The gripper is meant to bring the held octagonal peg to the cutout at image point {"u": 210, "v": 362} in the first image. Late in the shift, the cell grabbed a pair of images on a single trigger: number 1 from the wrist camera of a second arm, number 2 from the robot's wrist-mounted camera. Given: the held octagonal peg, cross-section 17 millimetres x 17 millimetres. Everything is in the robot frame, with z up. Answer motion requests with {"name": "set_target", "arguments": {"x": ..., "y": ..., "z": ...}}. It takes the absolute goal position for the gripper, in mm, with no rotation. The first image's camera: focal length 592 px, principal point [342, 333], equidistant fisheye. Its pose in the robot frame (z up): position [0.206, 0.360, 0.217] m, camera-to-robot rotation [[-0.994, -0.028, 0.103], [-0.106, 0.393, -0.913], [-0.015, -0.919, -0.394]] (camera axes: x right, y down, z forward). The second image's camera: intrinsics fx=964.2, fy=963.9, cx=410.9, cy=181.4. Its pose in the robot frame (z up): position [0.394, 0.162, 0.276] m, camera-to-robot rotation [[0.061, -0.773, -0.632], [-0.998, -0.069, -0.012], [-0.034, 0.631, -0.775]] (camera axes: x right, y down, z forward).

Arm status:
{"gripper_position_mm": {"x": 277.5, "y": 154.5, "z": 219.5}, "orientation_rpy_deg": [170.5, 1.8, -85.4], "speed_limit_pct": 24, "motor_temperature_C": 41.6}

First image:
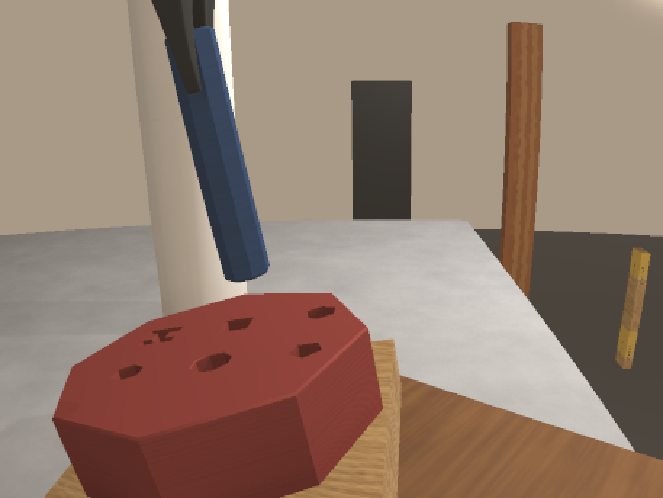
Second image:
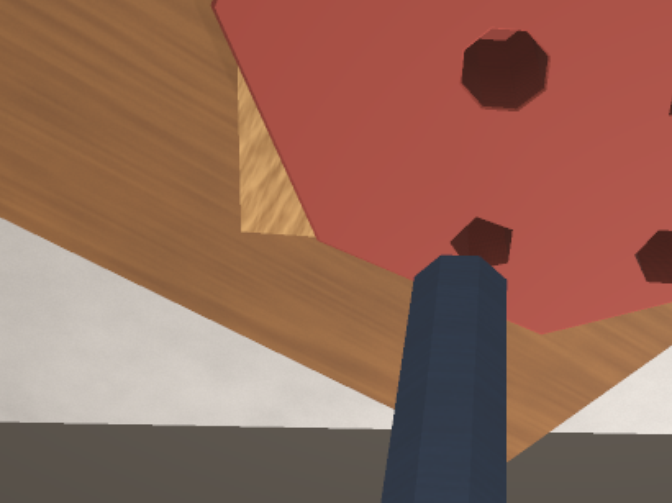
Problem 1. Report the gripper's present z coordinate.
219.5 mm

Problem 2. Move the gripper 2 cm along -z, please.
{"name": "set_target", "arguments": {"x": 277.5, "y": 154.5, "z": 199.5}}
